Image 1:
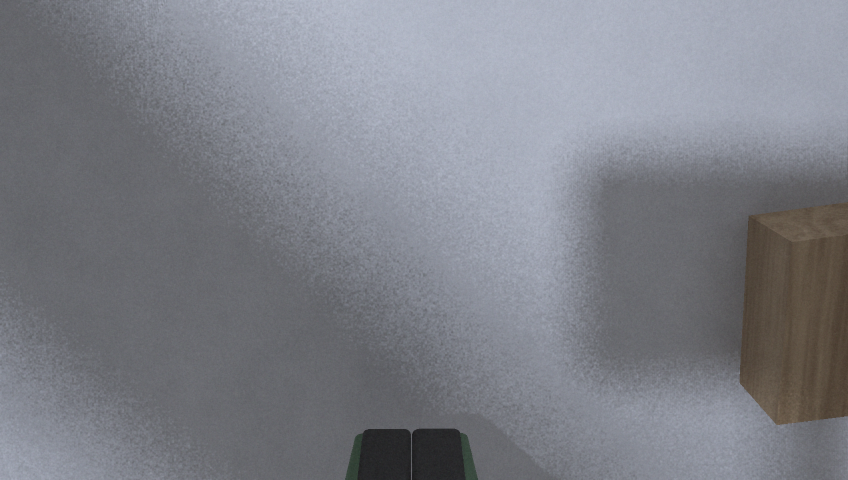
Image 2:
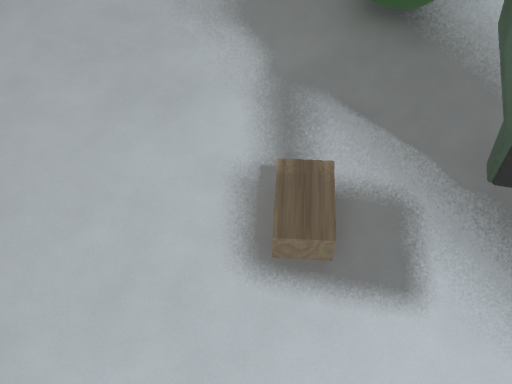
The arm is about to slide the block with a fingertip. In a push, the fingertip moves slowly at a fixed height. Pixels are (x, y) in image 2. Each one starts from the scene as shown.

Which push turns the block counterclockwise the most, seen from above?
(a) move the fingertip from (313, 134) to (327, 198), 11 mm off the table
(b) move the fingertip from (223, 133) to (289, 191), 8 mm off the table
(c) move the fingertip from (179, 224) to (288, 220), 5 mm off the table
(c)

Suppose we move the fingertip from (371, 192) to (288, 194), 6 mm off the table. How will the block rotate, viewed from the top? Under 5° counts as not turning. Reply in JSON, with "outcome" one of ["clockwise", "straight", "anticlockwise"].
{"outcome": "anticlockwise"}

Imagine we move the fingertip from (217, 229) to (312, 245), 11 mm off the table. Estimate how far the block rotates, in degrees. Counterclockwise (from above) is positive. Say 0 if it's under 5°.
50

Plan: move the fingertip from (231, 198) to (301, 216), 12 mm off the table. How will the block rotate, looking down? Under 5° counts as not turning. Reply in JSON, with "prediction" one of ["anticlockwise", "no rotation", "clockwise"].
{"prediction": "anticlockwise"}

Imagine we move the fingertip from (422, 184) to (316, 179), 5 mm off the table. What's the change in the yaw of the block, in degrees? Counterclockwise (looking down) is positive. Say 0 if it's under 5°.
37

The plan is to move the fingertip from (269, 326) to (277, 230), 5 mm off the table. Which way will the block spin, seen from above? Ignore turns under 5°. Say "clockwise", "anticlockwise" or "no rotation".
clockwise

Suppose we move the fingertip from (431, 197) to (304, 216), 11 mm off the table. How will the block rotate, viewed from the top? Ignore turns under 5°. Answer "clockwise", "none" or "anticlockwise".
clockwise

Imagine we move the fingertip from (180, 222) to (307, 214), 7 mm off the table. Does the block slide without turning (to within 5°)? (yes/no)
no
